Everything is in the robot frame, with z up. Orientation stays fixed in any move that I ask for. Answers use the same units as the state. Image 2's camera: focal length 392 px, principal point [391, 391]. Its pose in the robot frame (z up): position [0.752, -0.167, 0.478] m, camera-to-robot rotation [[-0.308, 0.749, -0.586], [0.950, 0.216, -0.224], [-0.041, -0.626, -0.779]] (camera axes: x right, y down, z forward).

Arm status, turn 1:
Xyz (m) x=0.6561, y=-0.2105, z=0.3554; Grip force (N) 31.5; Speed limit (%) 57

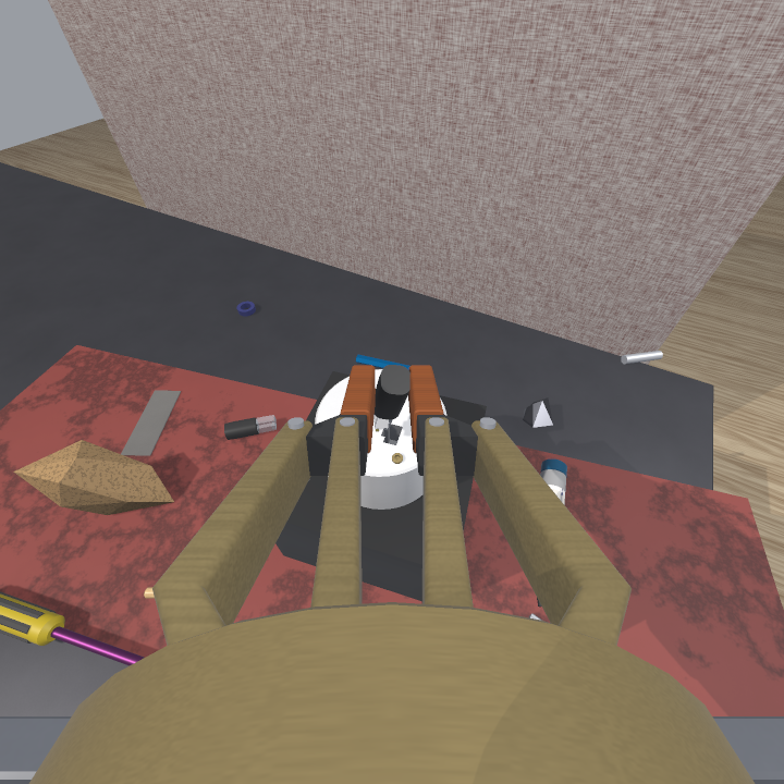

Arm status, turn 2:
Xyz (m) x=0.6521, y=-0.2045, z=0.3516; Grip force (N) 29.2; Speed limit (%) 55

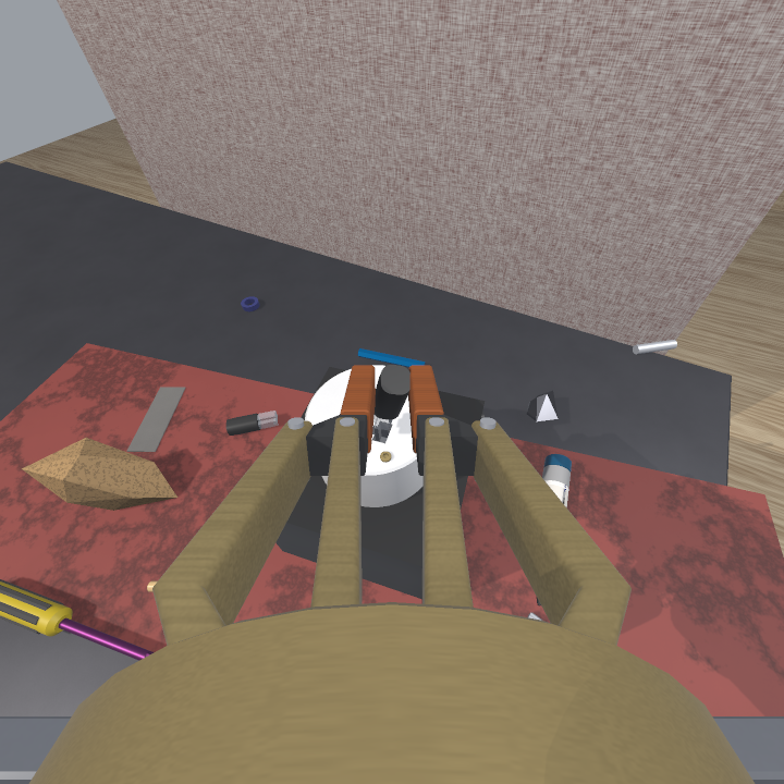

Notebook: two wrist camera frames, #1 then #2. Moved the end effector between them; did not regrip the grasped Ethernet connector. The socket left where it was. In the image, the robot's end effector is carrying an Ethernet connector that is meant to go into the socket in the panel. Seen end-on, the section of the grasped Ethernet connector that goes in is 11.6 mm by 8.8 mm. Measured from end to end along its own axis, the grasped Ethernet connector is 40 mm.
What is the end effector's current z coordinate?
0.3516
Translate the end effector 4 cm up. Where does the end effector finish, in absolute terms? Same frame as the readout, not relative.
x=0.6521, y=-0.2045, z=0.3916
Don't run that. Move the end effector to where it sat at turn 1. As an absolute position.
x=0.6561, y=-0.2105, z=0.3554
